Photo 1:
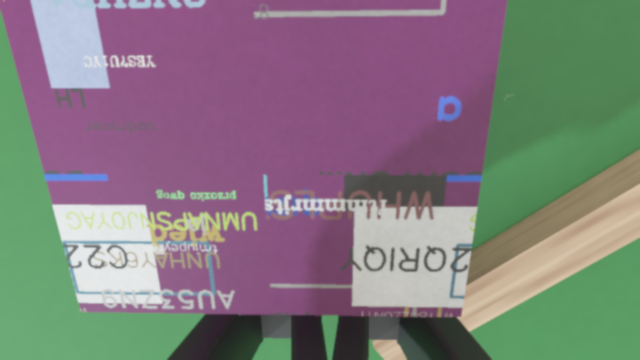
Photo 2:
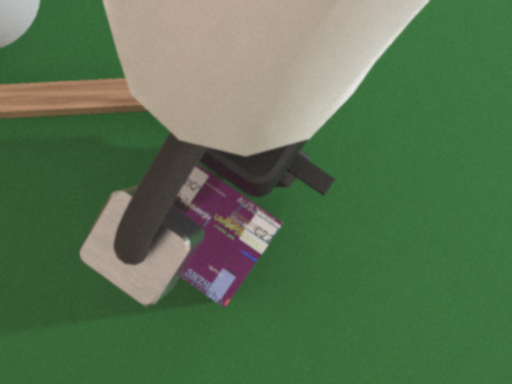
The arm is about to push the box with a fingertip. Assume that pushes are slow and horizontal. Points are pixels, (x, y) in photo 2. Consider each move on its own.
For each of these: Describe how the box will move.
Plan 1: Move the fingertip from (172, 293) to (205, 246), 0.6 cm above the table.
It slides along with almost no turn.
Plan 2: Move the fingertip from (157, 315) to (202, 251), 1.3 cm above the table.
It slides along with almost no turn.
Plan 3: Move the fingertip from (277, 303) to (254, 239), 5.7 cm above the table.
It slides, and turns counterclockwise by about 15° (seen from above).
